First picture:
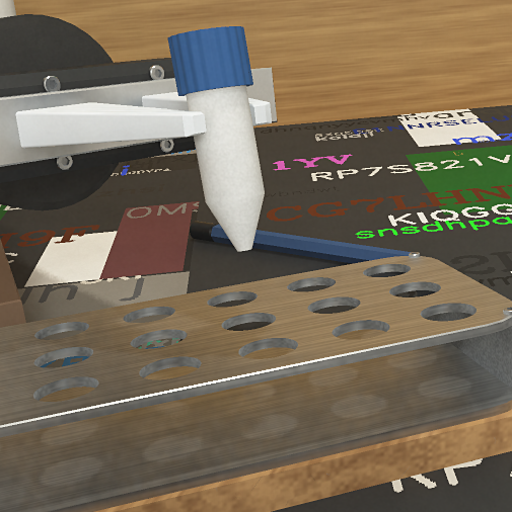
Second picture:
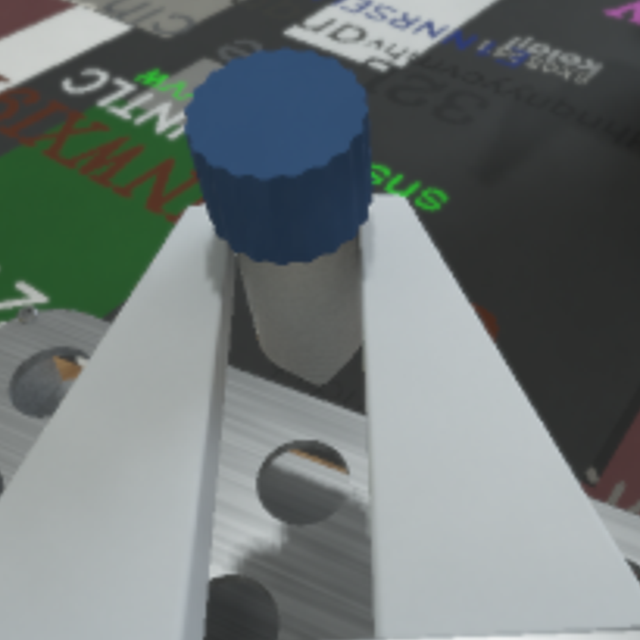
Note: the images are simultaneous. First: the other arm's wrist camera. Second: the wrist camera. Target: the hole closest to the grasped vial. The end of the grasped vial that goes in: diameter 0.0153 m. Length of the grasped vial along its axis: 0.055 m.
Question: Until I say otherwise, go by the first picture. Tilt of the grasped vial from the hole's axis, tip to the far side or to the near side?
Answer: near side

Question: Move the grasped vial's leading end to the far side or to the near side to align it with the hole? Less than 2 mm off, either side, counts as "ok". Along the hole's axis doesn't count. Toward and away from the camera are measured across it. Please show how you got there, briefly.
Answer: The first picture: tip at (244, 249), hole at (268, 348)
The second picture: tip at (319, 373), hole at (303, 480)
Let g be the gap along the axis, d the offset away from the first picture's camera, and s the offset to the right in the first picture
s ≈ -2.7 mm
In the first picture it looks 26.1 mm out along the axis: 0.94 g + 0.33 d = 26.1
In the second picture it looks 15.0 mm out along the axis: 0.49 g - 0.64 d + 0.59 s = 15.0
Solving: g = 29.1 mm, d = -3.7 mm
Answer: far side

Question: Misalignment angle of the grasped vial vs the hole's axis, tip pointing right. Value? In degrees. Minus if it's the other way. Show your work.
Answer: Tip at (244, 249)
50 mm back along its center line: (209, 54)
If it were straight, that would be at (217, 53)
The difference has a component of 8.1 px left
At about 4.08 px/mm, that's 8.1 / 4.08 = 2.0 mm
Its tail end leans asin(2.0 / 50) = 2° that way, so its tip points right
Answer: 2
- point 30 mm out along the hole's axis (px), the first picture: (253, 241)
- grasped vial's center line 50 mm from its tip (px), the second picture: (281, 145)
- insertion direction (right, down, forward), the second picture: [0.02, 0.72, 0.69]
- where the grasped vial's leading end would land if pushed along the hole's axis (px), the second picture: (328, 472)
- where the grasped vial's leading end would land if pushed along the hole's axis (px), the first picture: (259, 353)

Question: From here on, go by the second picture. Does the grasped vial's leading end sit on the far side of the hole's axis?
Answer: yes

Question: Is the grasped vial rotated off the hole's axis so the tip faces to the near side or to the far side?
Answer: far side

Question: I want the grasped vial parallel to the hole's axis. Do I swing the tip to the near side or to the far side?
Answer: near side
